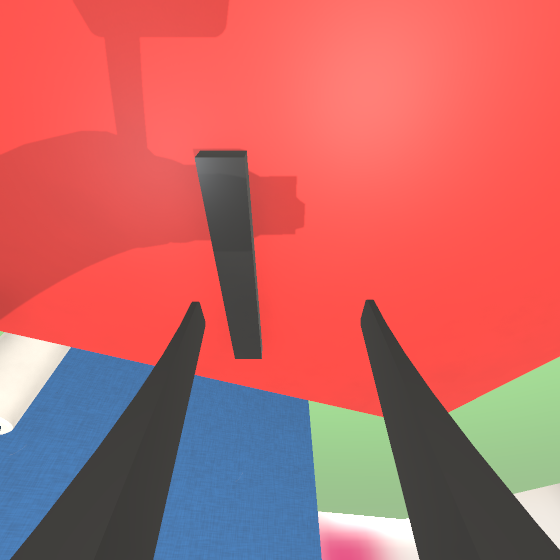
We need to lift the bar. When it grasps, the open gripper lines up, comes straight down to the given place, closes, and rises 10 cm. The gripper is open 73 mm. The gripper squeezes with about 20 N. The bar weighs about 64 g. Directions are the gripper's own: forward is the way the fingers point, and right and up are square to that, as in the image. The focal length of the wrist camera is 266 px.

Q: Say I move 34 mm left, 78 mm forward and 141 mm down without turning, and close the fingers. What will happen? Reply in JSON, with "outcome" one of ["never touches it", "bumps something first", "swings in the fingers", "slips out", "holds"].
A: {"outcome": "holds"}
